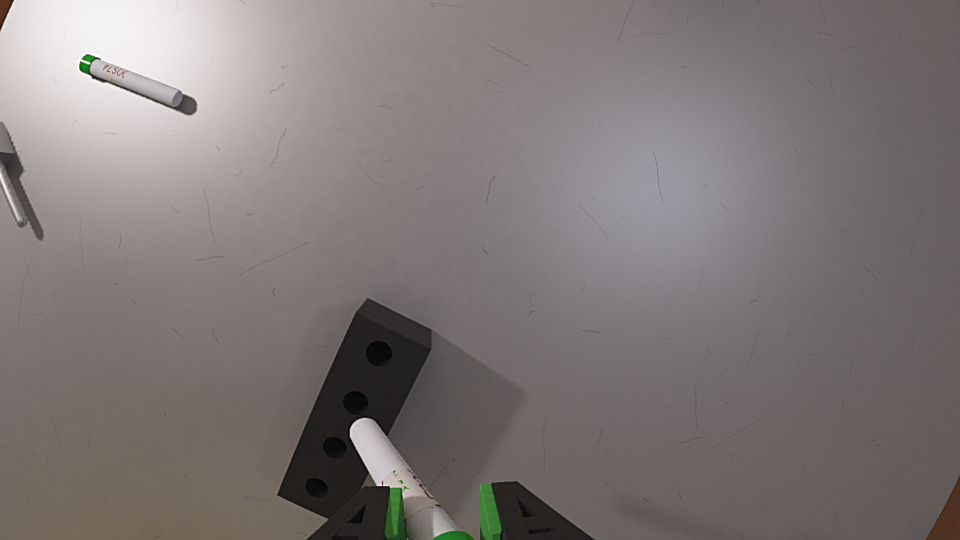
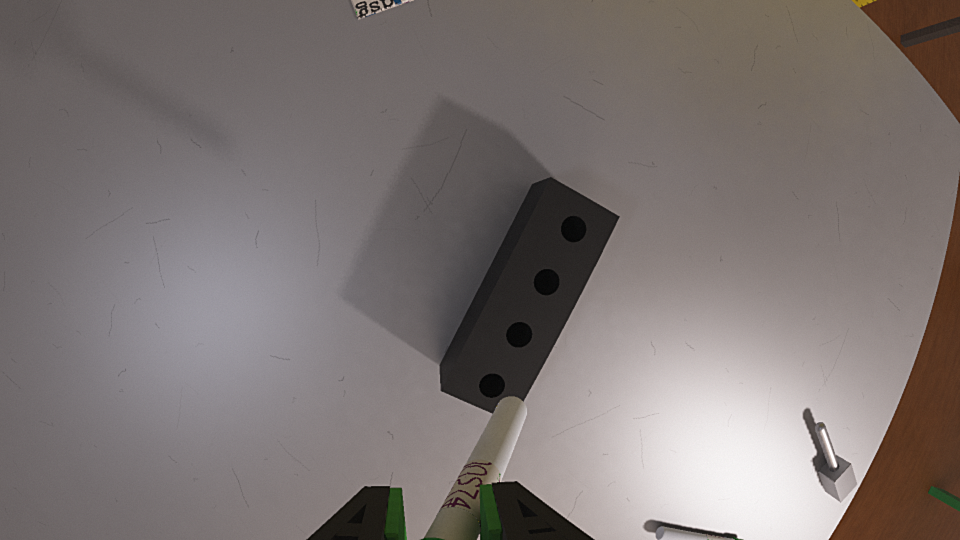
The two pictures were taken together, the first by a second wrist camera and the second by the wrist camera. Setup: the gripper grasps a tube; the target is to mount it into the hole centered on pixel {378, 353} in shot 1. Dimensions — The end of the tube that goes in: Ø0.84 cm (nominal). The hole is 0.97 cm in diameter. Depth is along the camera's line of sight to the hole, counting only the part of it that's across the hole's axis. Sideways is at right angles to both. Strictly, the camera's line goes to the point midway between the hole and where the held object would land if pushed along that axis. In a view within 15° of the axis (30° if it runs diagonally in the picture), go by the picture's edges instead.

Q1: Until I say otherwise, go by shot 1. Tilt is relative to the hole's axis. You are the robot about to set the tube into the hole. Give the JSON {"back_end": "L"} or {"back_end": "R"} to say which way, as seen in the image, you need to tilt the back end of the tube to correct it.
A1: {"back_end": "L"}
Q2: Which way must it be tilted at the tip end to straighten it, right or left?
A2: right
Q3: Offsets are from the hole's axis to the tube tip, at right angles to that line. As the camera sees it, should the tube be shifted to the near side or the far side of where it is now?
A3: the near side
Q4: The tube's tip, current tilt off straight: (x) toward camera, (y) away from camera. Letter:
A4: y
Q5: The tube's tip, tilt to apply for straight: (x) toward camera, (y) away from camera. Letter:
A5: x
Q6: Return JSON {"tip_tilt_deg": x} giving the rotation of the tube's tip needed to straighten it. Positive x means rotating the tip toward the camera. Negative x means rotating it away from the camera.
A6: {"tip_tilt_deg": 11}
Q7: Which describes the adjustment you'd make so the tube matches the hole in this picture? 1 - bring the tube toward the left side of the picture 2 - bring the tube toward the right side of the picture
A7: 1
